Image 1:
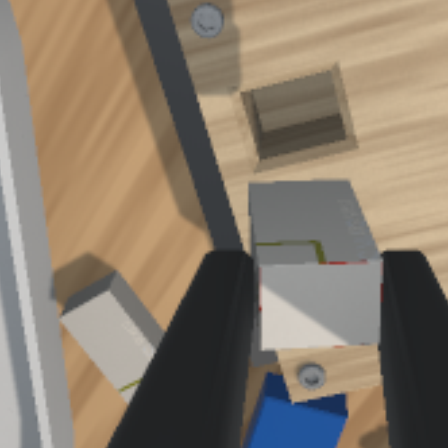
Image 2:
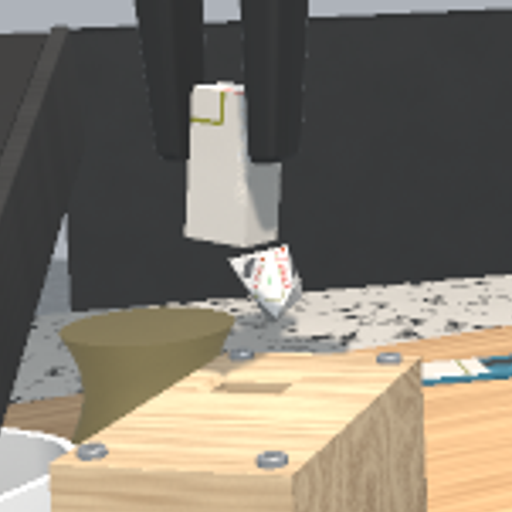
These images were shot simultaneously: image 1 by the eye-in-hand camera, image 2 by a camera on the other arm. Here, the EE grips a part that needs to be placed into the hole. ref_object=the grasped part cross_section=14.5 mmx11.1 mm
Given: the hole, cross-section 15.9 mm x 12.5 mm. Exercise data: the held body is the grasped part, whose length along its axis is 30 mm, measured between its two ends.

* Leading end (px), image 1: (298, 216)
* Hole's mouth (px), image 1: (293, 118)
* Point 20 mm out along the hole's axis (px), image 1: (291, 157)
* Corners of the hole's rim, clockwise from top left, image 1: (239, 95), (330, 72), (347, 142), (258, 163)
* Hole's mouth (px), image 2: (249, 382)
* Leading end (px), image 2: (231, 238)
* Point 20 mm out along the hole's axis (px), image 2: (244, 285)
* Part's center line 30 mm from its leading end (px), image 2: (239, 90)
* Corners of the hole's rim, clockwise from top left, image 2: (200, 389), (224, 373), (296, 375), (274, 391)
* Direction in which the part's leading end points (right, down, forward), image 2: [-0.06, 0.99, 0.08]
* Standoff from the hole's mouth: 30.7 mm
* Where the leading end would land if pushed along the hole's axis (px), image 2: (238, 389)
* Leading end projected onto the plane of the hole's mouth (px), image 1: (301, 149)

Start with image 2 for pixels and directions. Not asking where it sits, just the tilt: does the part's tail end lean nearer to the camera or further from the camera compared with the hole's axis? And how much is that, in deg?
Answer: Nearer, 2.1°

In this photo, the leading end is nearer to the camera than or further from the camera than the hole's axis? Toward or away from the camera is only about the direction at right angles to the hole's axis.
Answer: Nearer

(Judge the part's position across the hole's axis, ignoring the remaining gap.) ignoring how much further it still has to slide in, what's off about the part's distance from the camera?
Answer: it's too close

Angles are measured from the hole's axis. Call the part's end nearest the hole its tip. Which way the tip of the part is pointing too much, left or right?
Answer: It points too much to the left.

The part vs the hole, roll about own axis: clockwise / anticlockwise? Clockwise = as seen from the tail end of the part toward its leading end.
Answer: Clockwise

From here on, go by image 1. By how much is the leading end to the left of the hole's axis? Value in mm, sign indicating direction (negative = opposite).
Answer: -1.5
